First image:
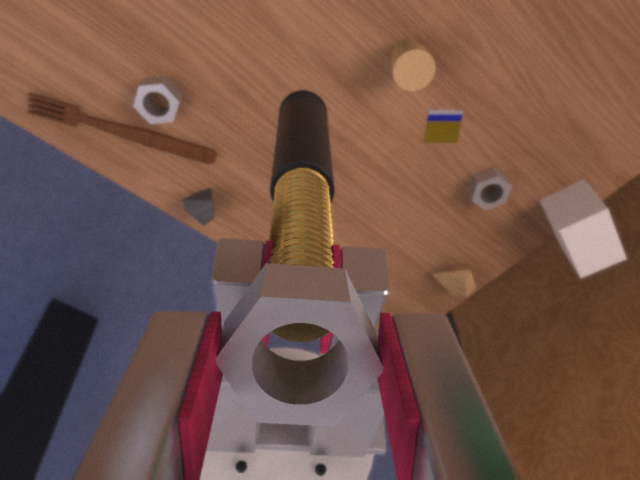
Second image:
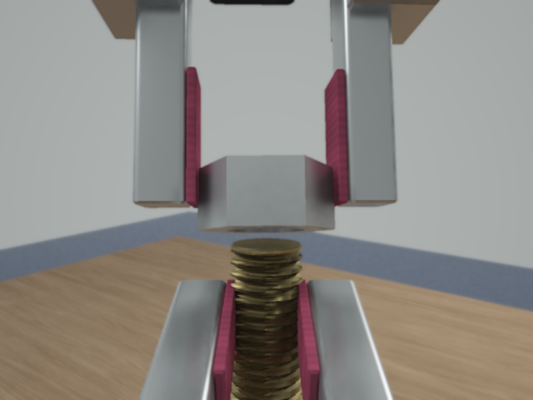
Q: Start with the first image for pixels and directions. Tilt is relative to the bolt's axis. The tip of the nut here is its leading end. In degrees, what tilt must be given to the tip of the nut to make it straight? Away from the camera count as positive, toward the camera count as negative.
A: -10.8°
